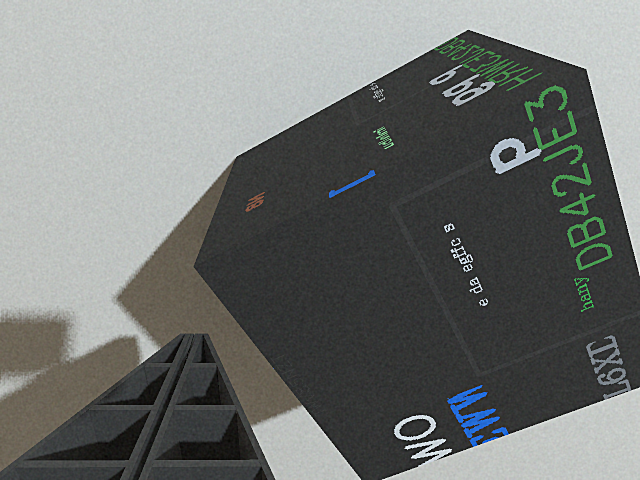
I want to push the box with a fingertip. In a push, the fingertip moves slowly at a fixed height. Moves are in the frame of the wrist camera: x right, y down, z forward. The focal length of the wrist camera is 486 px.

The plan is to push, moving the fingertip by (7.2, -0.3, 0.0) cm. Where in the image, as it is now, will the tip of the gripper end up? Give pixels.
(426, 340)

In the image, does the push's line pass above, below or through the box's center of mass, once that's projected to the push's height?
Below it

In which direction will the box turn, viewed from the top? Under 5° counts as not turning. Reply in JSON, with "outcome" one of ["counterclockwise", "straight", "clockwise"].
{"outcome": "counterclockwise"}

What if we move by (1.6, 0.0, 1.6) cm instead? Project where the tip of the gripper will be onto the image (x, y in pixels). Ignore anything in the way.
(255, 339)

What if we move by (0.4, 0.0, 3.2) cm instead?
(227, 331)

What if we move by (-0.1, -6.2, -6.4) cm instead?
(102, 88)

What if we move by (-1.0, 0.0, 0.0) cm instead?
(163, 350)

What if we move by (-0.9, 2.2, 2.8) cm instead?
(190, 391)

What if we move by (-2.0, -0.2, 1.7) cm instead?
(150, 334)

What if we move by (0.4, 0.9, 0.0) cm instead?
(210, 378)

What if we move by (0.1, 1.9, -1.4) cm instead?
(188, 429)
